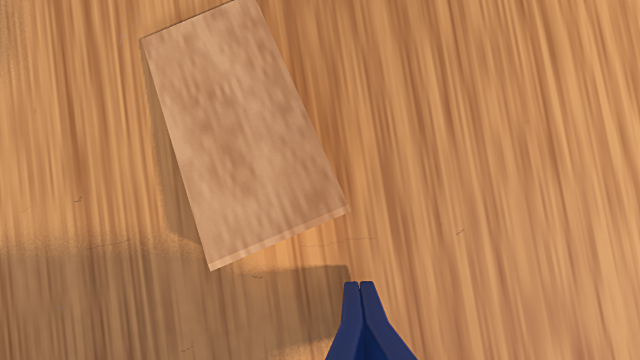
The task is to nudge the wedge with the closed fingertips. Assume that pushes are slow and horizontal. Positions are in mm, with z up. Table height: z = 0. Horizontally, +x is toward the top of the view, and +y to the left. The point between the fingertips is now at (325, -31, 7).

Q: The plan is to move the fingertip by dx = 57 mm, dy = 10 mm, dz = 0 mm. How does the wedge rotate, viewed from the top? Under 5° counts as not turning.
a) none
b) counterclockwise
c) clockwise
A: b

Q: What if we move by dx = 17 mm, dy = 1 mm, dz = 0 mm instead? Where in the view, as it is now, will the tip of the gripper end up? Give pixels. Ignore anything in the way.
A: (353, 259)
